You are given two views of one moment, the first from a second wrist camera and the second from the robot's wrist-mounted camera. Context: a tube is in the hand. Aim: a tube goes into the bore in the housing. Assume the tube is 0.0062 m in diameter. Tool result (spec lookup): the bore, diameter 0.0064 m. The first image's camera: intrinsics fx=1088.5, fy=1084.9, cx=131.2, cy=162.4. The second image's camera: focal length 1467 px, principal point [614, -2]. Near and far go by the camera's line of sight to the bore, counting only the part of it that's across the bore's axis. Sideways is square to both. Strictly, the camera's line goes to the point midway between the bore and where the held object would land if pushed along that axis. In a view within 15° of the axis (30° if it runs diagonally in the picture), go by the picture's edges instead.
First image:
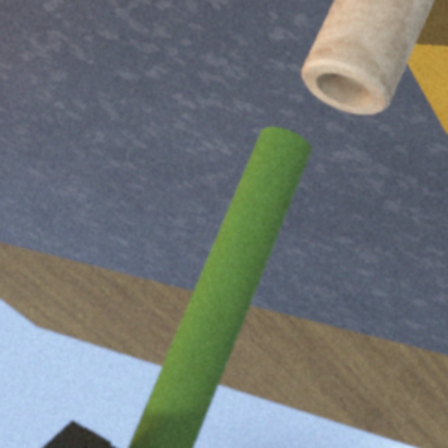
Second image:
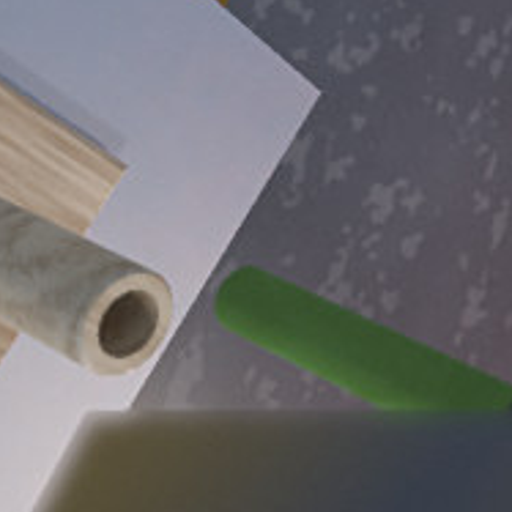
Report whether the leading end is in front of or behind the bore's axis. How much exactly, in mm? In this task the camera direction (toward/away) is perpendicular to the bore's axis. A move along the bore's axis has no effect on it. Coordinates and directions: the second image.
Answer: Behind, 6.4 mm
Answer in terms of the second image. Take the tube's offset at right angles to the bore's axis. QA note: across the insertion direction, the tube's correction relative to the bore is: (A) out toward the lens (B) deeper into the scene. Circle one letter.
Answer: A
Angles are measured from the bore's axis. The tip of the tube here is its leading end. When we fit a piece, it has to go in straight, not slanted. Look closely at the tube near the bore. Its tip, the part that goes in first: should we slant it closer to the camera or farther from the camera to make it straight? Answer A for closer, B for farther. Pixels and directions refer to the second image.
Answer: A
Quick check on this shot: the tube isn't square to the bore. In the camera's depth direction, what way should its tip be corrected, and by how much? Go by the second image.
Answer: Toward the camera, 3°
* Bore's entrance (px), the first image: [343, 90]
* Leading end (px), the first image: [285, 141]
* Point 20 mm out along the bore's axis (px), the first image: [272, 247]
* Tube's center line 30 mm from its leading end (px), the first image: [188, 379]
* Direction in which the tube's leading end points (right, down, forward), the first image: [0.39, -0.84, 0.37]
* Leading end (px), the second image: [242, 298]
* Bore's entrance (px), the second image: [128, 323]
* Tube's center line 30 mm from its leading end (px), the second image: [469, 408]
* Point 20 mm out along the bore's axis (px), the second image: [274, 400]
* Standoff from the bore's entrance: 4.7 mm
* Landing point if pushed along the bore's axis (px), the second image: [211, 283]
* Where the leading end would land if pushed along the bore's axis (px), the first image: [301, 108]
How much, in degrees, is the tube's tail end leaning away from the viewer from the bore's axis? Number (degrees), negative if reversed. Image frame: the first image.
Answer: -2
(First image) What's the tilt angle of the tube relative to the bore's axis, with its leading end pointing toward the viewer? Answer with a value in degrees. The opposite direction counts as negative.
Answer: -2
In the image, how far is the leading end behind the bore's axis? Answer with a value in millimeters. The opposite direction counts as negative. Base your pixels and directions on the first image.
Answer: +8.5
